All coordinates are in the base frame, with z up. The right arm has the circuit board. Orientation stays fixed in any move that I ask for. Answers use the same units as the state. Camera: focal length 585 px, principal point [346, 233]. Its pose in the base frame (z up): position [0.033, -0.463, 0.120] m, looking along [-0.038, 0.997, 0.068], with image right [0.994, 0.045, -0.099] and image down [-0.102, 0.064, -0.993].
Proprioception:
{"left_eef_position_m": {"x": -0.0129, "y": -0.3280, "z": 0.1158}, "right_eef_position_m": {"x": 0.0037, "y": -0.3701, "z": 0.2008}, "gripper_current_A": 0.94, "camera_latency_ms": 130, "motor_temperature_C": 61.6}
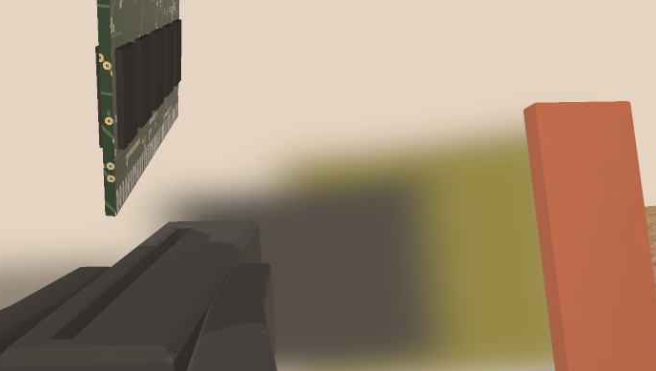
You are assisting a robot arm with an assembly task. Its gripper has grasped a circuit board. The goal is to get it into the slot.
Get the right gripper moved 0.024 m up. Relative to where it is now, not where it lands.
{"x": 0.0000, "y": 0.0000, "z": 0.0240}
